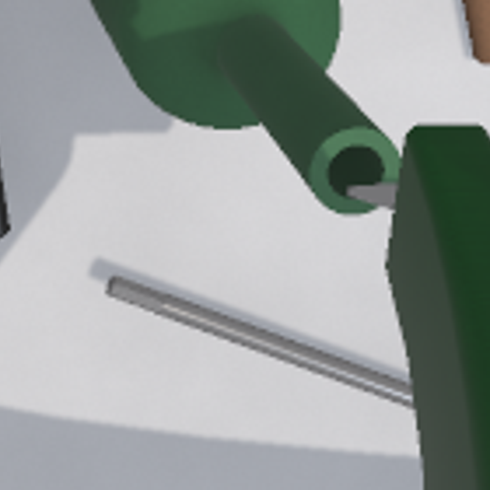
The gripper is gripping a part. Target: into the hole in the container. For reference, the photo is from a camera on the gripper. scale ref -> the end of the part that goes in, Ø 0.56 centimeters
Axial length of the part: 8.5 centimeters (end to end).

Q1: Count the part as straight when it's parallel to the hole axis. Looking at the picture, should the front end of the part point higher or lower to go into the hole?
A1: higher

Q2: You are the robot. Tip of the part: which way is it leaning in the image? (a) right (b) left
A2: a

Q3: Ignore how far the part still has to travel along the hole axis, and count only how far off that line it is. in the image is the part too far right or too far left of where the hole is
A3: too far left

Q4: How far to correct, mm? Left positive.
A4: -2 mm

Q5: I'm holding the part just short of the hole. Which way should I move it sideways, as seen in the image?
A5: Right.
